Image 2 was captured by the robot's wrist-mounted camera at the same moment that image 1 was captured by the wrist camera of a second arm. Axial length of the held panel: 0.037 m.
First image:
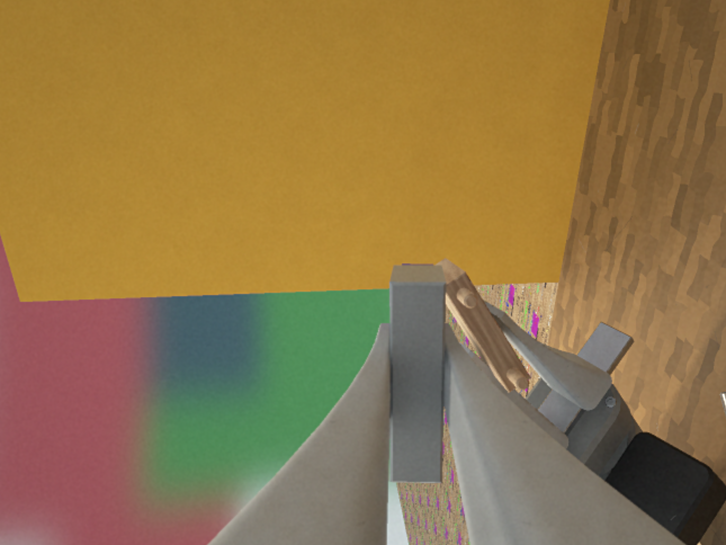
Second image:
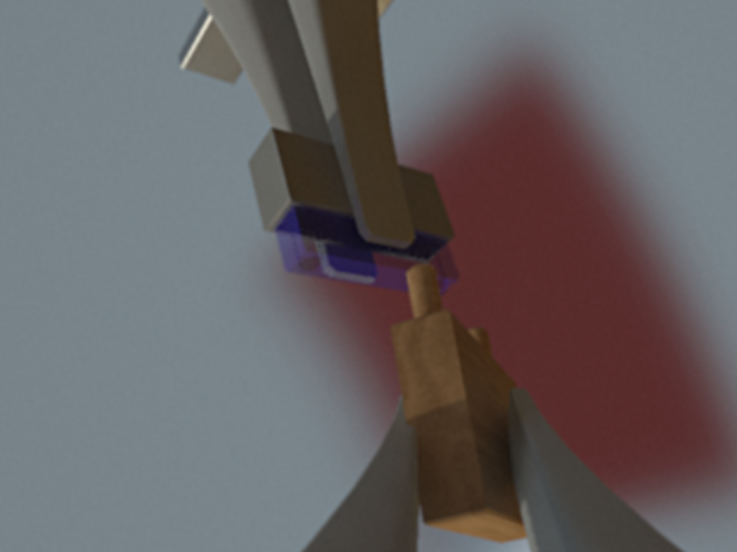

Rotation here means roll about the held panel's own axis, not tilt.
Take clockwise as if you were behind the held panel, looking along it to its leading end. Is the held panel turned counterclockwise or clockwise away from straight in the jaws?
counterclockwise
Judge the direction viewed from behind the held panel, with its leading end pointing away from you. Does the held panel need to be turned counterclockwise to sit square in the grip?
no
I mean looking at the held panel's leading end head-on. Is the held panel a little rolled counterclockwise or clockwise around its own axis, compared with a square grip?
clockwise
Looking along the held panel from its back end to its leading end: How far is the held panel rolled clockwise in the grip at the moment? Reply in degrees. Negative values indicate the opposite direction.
-18
